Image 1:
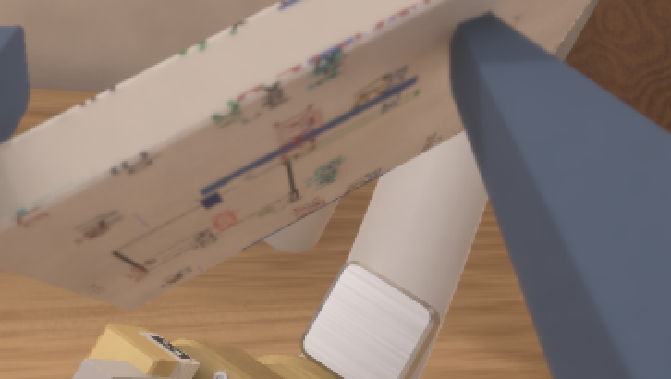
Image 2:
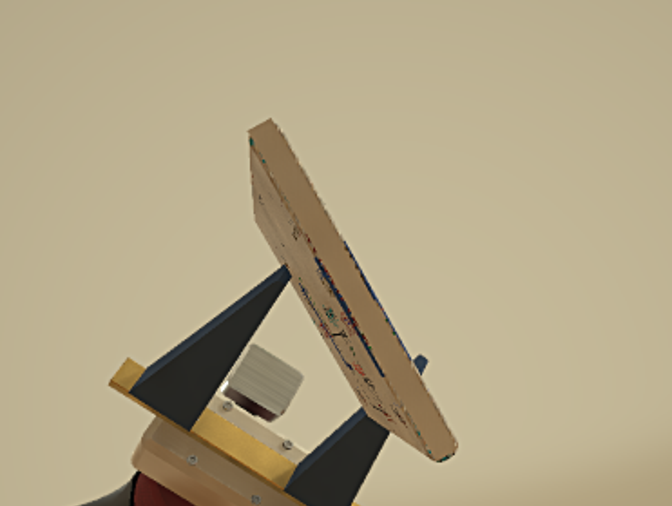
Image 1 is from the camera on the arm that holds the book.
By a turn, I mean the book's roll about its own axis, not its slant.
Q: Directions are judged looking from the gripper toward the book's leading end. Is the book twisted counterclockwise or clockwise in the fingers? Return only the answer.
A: counterclockwise
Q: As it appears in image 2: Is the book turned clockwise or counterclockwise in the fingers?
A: clockwise
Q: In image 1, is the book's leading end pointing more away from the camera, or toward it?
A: away
